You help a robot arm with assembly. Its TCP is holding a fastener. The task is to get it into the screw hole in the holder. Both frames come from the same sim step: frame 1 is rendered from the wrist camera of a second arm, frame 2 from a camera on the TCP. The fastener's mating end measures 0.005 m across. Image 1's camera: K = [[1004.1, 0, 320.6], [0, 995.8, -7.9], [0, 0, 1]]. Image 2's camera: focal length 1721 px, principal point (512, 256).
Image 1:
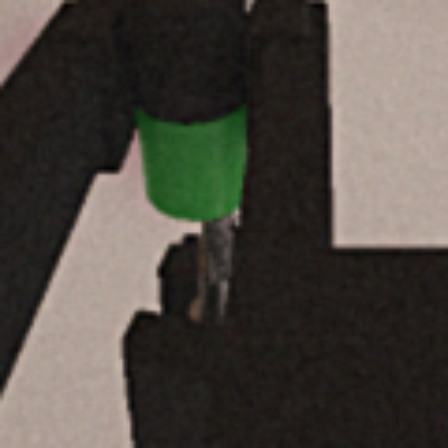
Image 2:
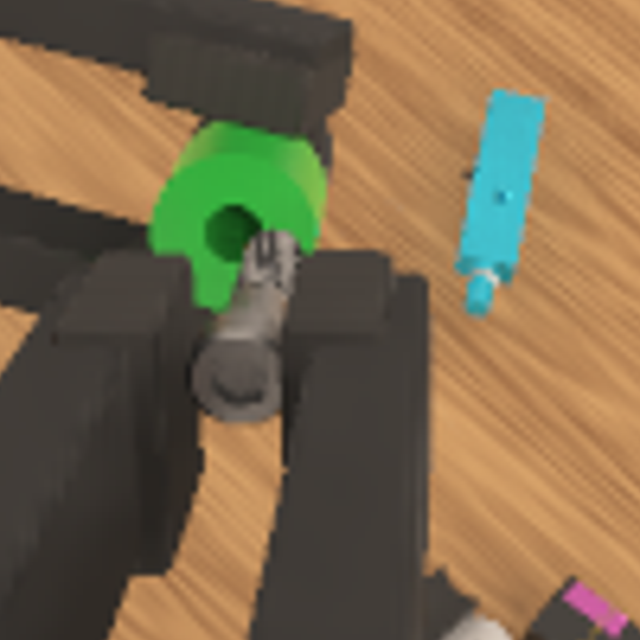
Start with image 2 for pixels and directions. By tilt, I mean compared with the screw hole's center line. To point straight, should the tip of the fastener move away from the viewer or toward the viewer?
away
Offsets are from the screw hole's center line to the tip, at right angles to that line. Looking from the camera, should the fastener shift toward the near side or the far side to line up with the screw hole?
Far side
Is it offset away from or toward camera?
Toward
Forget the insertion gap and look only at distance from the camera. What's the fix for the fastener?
Move it away from the camera.
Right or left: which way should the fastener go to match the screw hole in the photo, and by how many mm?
Left, 4 mm
